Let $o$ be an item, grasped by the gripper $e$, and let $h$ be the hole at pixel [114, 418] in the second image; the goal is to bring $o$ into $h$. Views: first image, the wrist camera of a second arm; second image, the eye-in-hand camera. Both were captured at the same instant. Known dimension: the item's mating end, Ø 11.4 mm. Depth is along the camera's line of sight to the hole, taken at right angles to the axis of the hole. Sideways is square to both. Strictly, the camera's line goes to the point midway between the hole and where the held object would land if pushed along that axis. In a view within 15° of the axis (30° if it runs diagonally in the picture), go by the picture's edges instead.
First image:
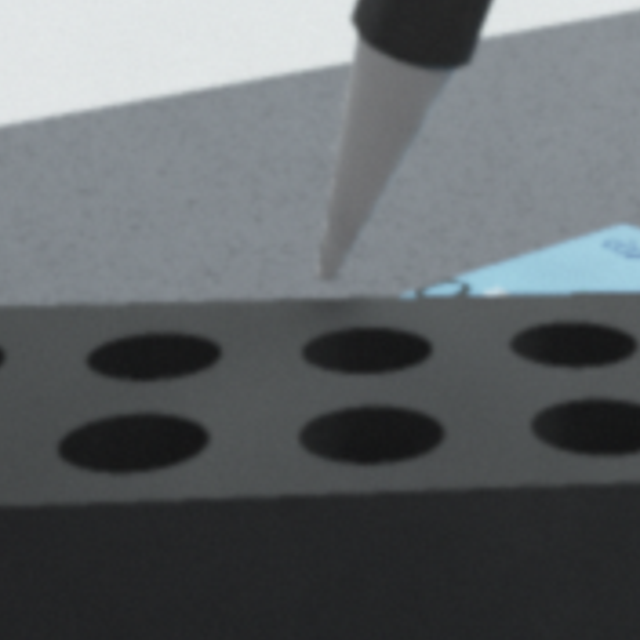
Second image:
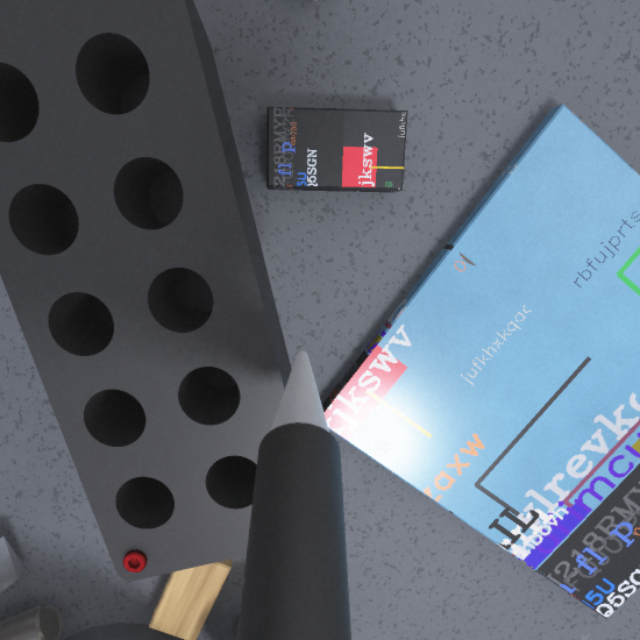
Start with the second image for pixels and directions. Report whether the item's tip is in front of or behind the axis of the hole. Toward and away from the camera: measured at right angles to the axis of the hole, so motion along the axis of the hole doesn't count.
In front
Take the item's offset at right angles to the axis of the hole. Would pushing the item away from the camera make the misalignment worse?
No
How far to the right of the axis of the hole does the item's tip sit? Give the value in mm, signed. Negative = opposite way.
30.4
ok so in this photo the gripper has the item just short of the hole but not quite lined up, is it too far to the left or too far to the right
too far to the right
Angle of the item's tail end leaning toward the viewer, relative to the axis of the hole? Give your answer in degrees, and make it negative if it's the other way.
-19
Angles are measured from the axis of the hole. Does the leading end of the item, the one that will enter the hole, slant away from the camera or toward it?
toward
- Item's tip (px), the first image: (325, 276)
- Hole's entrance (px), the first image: (372, 434)
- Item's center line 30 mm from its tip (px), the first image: (411, 36)
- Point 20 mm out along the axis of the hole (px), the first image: (369, 224)
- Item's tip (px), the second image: (302, 355)
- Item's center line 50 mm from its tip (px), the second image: (296, 556)
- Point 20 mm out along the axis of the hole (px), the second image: (82, 456)
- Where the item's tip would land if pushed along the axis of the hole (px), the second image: (302, 354)
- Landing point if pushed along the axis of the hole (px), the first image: (325, 281)
